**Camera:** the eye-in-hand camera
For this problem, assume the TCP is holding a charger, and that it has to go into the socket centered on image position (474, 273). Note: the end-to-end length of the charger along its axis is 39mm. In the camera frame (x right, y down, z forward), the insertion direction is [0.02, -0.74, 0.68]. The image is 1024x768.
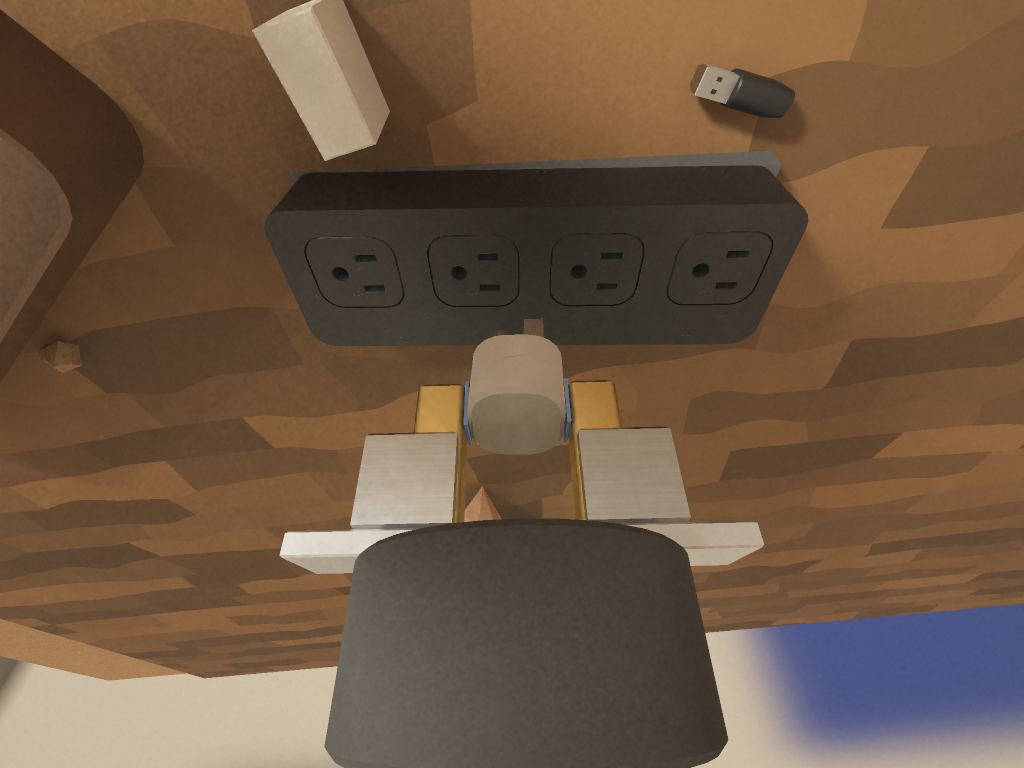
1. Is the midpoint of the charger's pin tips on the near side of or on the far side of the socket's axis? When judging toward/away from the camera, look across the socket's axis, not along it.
far side

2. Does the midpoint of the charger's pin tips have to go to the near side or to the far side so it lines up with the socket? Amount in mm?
7 mm to the near side

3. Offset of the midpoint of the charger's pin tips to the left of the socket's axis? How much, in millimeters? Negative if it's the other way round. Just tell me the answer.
-17

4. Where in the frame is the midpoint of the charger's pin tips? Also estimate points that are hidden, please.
[518, 334]

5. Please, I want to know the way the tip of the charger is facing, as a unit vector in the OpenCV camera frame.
[0.02, -0.74, 0.67]

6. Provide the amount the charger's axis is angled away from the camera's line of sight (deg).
41

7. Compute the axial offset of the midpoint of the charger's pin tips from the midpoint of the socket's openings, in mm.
24

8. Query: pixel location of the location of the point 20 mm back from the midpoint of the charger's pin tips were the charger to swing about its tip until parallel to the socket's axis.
[517, 376]

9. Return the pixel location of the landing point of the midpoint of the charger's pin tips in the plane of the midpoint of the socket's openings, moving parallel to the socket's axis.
[518, 293]
